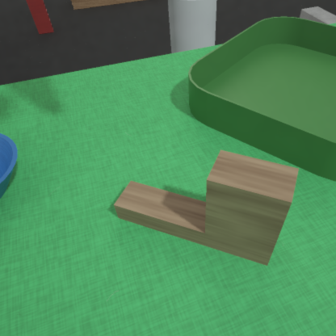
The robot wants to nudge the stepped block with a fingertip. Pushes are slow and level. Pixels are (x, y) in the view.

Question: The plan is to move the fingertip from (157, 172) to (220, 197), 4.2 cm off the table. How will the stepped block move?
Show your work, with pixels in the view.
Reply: In the view, it goes mostly right.
The center of mass is at (221, 211). Projected to the push's height, it's at (222, 198).
The push's line passes through the center of mass.
Pushing right, through the center of mass, slides it with almost no turn.
Answer: It slides along with almost no turn.
